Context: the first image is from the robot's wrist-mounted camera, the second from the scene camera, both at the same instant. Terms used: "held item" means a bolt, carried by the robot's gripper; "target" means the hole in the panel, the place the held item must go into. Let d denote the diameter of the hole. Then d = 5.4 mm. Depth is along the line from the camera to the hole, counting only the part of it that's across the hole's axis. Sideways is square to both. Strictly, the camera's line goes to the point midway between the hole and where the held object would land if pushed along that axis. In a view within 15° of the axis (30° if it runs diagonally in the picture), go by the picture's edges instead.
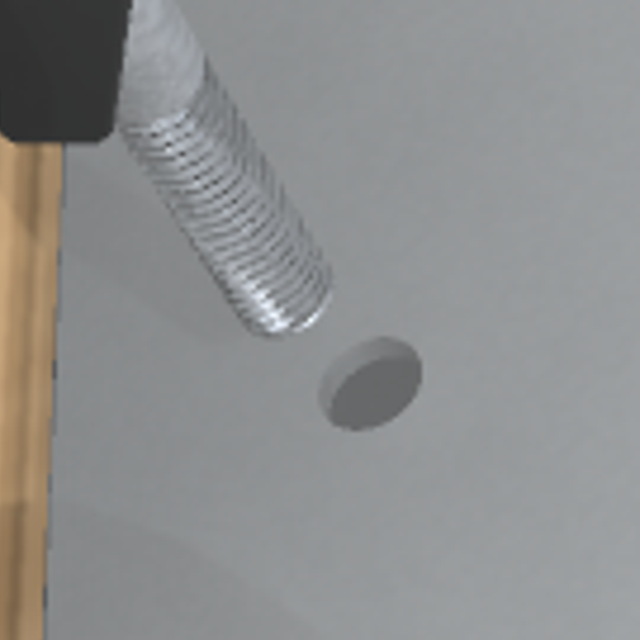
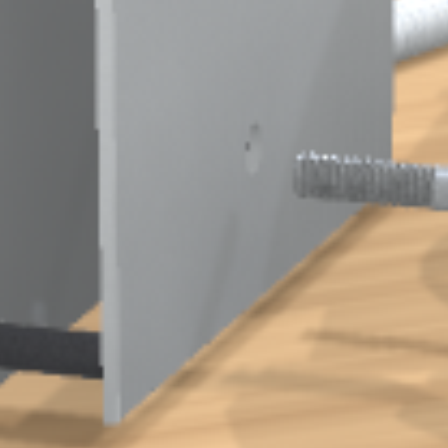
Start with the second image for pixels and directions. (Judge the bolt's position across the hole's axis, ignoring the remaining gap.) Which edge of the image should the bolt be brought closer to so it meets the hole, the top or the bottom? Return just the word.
top

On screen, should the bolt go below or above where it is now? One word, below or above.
above

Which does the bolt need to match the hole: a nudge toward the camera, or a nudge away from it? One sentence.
It needs a nudge away from the camera.
